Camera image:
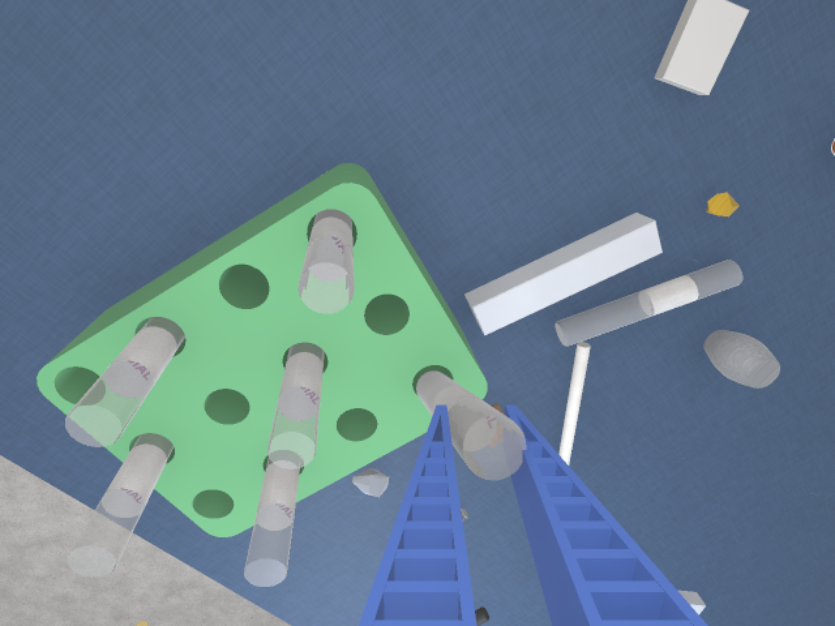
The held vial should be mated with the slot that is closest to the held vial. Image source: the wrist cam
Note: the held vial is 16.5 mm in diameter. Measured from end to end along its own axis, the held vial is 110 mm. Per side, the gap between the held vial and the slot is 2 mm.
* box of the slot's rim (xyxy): [412, 365, 453, 400]
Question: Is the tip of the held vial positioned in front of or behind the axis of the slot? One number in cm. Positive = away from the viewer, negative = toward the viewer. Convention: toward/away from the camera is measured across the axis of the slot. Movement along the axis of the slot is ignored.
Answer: -0.03
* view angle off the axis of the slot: 35°
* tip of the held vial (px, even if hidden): (433, 387)
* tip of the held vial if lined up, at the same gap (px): (434, 387)
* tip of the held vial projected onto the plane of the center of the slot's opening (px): (431, 382)
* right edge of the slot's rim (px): (453, 377)
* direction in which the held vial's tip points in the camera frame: [-0.10, 0.02, 0.99]
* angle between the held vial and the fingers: 21°
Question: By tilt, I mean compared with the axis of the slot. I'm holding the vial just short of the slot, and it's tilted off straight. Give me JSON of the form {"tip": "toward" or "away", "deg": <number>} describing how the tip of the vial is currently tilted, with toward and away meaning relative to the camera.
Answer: {"tip": "away", "deg": 25}
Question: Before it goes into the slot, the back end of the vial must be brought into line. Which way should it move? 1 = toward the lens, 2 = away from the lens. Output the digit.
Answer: 2
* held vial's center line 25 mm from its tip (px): (441, 395)
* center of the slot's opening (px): (433, 383)
